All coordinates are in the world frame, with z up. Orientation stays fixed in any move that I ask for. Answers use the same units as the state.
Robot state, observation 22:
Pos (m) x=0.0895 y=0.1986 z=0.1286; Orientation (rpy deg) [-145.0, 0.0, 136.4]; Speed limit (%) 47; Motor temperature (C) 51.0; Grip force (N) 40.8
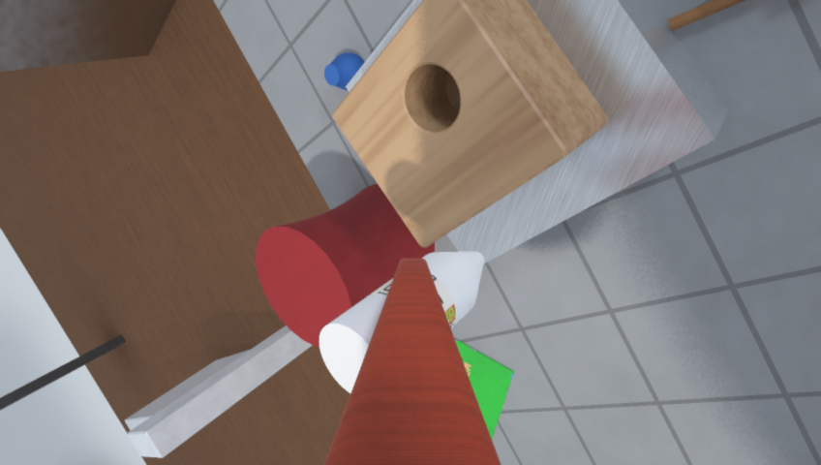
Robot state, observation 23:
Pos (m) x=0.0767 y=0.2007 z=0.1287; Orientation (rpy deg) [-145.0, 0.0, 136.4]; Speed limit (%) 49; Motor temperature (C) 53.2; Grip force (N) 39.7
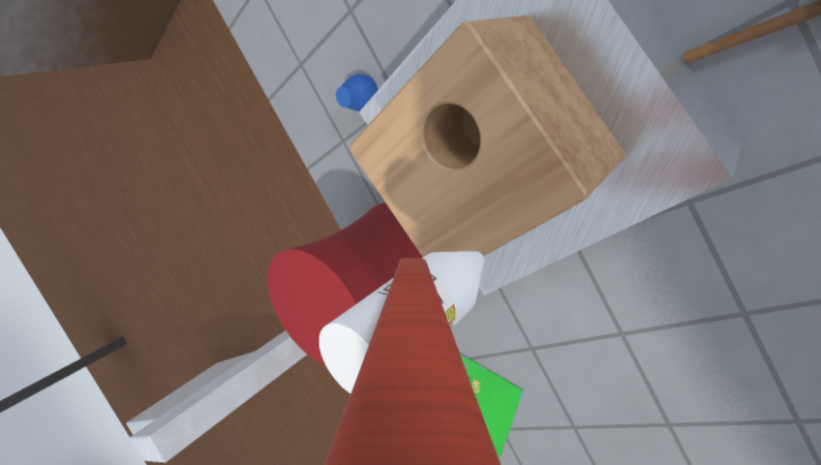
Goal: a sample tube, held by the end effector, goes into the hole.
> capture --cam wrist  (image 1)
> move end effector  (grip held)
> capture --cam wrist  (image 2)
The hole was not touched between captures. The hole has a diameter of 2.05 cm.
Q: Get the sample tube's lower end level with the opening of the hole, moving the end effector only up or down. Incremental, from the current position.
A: x=0.0000 y=0.0000 z=-0.0098
